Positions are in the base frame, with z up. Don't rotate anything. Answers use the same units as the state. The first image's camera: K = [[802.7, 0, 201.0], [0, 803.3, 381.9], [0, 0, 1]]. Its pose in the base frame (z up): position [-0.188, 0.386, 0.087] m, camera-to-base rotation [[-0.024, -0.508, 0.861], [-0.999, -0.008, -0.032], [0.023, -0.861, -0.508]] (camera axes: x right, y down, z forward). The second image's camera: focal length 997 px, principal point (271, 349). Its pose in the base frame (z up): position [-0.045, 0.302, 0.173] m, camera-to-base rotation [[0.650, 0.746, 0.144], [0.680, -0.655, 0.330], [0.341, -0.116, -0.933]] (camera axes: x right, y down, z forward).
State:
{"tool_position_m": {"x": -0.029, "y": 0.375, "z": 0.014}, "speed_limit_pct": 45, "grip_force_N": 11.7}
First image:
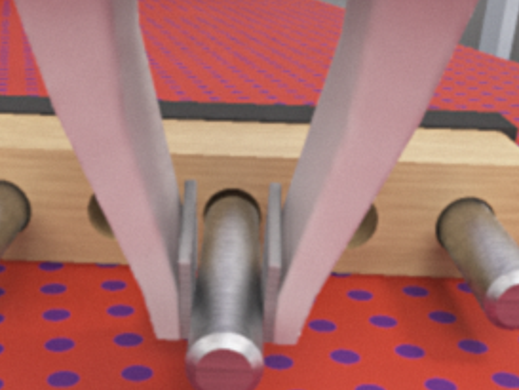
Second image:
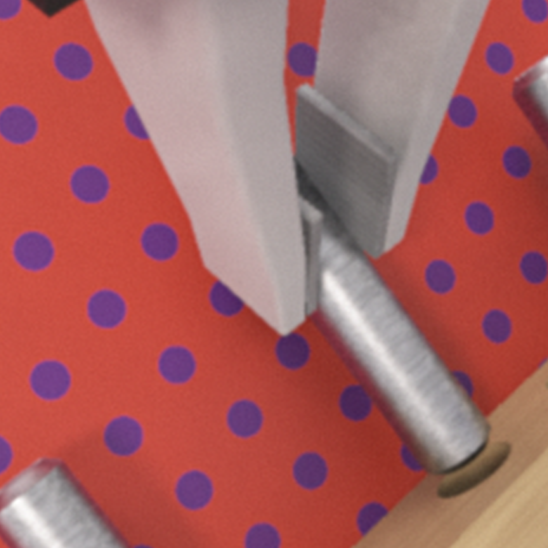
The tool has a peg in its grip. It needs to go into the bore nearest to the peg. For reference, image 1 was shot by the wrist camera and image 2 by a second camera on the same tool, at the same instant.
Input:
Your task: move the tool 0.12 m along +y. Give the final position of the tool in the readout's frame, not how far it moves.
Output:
{"x": -0.029, "y": 0.495, "z": 0.014}
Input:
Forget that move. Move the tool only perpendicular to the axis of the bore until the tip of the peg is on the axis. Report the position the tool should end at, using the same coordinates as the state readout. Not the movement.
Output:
{"x": -0.029, "y": 0.375, "z": 0.014}
